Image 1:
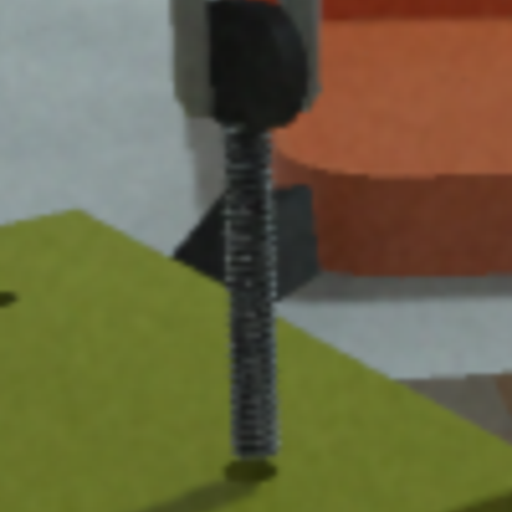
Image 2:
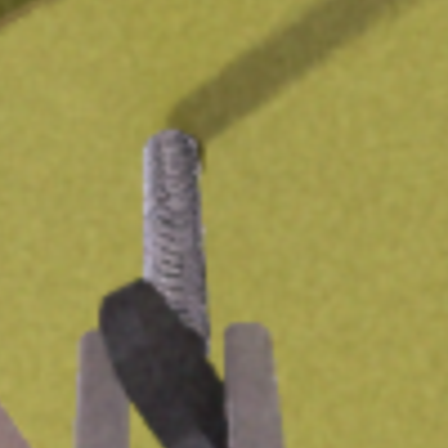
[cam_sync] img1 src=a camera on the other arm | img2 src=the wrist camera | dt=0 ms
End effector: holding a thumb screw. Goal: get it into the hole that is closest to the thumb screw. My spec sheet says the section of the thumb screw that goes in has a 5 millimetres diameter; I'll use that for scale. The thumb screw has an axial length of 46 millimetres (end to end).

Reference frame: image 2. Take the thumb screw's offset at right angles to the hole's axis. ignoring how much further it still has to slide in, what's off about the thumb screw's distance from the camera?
it's too close
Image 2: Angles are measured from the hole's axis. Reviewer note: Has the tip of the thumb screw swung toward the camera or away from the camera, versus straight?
The tip has swung 3° toward the camera.
